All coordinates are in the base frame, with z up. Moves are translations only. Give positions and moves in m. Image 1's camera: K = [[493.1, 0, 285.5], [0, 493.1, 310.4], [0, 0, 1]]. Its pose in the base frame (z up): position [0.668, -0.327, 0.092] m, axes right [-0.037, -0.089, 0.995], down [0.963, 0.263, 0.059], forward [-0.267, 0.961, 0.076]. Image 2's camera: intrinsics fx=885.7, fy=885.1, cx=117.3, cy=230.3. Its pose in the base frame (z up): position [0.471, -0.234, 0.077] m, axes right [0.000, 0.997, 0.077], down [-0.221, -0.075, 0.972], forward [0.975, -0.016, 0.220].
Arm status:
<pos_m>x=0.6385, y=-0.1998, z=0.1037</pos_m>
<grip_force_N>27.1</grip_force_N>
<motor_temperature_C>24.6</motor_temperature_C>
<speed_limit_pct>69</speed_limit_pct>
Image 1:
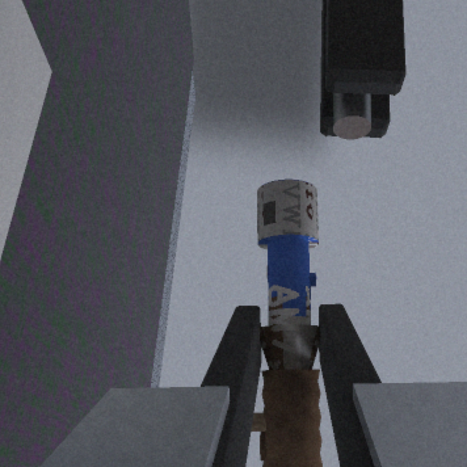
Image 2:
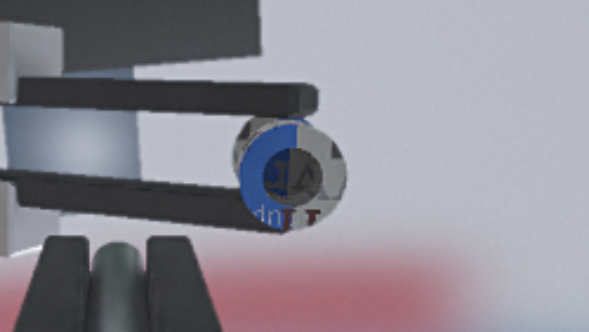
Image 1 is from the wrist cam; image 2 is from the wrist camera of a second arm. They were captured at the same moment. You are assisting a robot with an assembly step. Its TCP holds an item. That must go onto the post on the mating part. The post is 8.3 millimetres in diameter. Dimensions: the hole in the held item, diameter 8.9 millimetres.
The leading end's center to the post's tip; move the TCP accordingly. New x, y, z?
x=0.6373, y=-0.2270, z=0.1153

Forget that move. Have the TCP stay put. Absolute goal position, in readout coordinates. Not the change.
x=0.6385, y=-0.1998, z=0.1037
